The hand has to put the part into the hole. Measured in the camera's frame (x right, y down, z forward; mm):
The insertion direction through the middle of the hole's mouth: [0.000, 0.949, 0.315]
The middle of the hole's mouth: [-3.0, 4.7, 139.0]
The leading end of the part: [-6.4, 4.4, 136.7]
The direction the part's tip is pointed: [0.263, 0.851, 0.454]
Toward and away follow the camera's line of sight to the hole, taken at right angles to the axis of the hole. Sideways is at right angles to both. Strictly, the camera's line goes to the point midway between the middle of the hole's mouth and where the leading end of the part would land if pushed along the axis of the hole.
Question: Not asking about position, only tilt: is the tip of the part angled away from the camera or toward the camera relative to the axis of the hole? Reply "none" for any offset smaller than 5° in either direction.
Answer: Away
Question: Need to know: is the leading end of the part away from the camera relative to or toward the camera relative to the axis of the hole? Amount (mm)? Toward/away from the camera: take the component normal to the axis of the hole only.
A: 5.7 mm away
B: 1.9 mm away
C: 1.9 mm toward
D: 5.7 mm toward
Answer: C
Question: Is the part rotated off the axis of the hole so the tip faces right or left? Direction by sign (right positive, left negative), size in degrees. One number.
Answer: 16
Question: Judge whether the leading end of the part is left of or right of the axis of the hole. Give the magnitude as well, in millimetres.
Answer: Left, 3.5 mm
